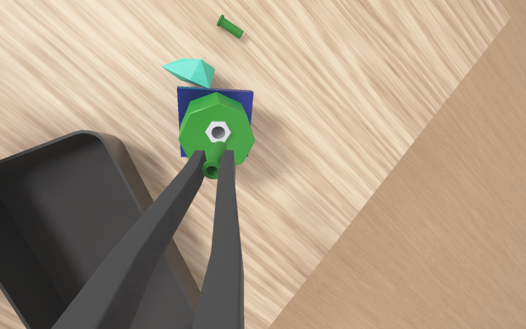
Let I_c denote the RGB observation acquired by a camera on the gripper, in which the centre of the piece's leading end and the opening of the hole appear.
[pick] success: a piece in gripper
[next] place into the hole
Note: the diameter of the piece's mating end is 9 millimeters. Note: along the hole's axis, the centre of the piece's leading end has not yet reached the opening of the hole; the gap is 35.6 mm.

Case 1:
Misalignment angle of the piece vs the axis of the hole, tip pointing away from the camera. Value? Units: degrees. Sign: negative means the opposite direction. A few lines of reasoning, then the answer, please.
Tip at [220, 147]
20 mm back along its center line: [214, 164]
If it were straight, that would be at [222, 162]
The difference has a component of 1.9 px away from the camera
At about 1.48 px/mm, that's 1.9 / 1.48 = 1.3 mm
Its rear end leans asin(1.3 / 20) = 4° that way, so its tip points towards the camera
So: -4
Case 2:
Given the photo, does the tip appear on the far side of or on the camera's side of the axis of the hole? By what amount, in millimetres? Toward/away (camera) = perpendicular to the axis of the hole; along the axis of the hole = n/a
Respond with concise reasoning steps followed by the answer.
Tip at [220, 147], hole at [218, 132]
Gap along the axis ≈ 35.6 mm
Pushed straight in, it lands at [217, 126]
Its miss has a component of 6.3 px towards the camera
Scale that way ≈ 1.21 px/mm
Offset = 6.3 / 1.21 = 5.2 mm
So: Camera's side, 5.2 mm
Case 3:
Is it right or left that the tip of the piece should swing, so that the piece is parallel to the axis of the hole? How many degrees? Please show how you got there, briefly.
Tip at [220, 147]
20 mm back along its center line: [214, 164]
If it were straight, that would be at [222, 162]
The difference has a component of 8.8 px left
At about 1.74 px/mm, that's 8.8 / 1.74 = 5.1 mm
Its rear end leans asin(5.1 / 20) = 15° that way, so its tip points right
So: Left, 15°
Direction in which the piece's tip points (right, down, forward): [0.04, -0.58, 0.82]
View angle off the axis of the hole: 23°
